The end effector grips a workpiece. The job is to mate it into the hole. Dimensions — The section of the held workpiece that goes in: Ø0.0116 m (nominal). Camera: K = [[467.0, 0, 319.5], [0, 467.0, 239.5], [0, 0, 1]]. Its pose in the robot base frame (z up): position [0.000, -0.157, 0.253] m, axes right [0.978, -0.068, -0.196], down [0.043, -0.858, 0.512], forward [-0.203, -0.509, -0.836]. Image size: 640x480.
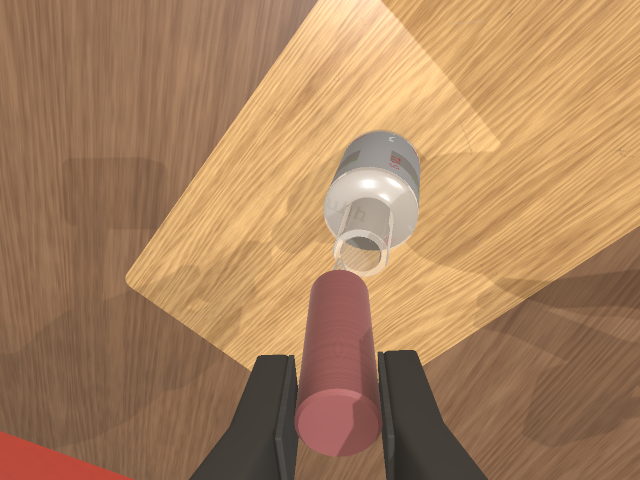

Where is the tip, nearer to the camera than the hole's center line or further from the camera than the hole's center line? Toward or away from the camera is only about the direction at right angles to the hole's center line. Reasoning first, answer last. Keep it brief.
Tip at [339, 260], hole at [360, 254]
Gap along the axis ≈ 1.4 mm
Pushed straight in, it lands at [340, 258]
Its miss has a component of 8.9 px further from the camera
Scale that way ≈ 2.01 px/mm
Offset = 8.9 / 2.01 = 4.4 mm
=> Further
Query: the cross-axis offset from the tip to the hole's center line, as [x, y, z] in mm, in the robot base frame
[8.5, 2.4, 0.0]
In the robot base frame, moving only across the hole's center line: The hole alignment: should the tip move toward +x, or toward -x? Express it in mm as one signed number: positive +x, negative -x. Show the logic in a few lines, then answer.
Move to the right ≈ 7.7 mm, along [0.97, -0.25, 0.00]
Move further from the camera ≈ -4.4 mm, along [-0.25, -0.97, 0.00]
x: 7.7 × 0.97 + -4.4 × -0.25 = 8.6 mm
=> +8.6
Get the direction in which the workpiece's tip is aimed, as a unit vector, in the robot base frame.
[-0.16, -0.14, -0.98]
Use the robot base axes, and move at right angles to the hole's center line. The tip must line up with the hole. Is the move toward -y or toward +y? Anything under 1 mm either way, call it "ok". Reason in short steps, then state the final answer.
Move to the right ≈ 7.7 mm, along [0.97, -0.25, 0.00]
Move further from the camera ≈ -4.4 mm, along [-0.25, -0.97, 0.00]
y: 7.7 × -0.25 + -4.4 × -0.97 = 2.3 mm
=> +y
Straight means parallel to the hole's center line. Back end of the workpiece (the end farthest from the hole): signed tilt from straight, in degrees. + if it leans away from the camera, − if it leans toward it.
-10°
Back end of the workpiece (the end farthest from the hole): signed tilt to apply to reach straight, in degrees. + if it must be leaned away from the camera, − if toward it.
10°
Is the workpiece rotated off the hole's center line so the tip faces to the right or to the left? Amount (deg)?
7 degrees left
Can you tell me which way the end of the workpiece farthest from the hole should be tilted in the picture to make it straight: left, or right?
Left
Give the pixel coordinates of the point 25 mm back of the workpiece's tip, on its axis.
[339, 289]
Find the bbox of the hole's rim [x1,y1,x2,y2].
[340, 236, 381, 271]
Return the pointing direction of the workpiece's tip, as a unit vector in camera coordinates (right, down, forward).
[0.04, -0.39, 0.92]
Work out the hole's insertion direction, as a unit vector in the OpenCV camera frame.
[0.20, -0.51, 0.84]
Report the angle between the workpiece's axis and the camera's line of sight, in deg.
25
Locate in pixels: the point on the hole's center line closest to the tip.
[360, 256]
